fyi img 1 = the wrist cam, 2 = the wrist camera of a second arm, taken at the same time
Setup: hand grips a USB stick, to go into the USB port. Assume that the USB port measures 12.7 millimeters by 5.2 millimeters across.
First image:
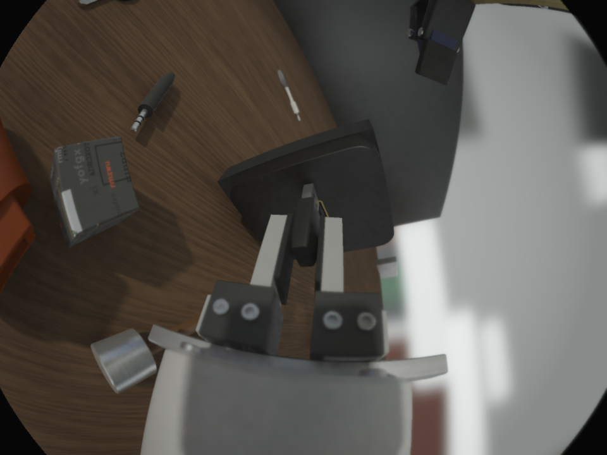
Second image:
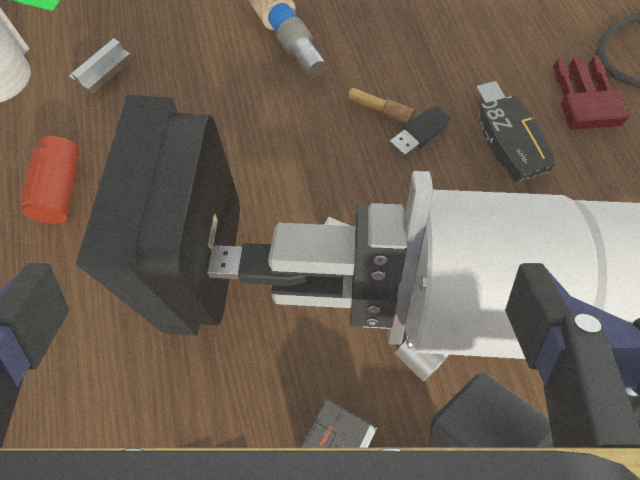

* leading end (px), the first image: [311, 194]
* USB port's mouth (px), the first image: [319, 212]
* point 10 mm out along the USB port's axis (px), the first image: [318, 225]
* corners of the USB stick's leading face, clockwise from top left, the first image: [303, 184], [313, 182], [319, 203], [310, 204]
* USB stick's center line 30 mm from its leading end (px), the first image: [305, 242]
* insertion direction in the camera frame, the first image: [0.13, -0.70, 0.70]
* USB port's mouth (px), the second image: [213, 232]
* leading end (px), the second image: [210, 261]
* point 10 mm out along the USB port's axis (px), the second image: [238, 233]
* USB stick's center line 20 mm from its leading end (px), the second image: [262, 263]
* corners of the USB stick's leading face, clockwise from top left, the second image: [212, 244], [214, 250], [209, 277], [206, 272]
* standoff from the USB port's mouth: 1.4 mm
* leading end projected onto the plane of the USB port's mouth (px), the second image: [207, 261]
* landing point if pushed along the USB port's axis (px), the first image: [311, 192]
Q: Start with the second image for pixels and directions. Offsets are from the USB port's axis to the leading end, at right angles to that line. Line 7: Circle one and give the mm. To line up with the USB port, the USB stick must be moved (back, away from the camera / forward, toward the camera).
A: Back, away from the camera, 5.2 mm
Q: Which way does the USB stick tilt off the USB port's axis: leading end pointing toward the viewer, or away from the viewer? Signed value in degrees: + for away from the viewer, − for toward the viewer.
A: 1
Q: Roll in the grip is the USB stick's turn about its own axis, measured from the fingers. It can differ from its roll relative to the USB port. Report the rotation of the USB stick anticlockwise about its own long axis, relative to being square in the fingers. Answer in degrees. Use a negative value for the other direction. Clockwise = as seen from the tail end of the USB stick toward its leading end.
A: 14
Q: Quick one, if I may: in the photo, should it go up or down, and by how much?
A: Up, 11.5 mm
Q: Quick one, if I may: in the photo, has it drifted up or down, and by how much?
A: Down, 11.5 mm
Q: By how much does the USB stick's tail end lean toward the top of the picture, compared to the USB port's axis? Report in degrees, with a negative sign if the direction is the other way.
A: 1
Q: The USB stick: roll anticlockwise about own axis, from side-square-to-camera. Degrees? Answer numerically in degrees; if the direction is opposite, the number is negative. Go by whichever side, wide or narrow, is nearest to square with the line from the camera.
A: -27
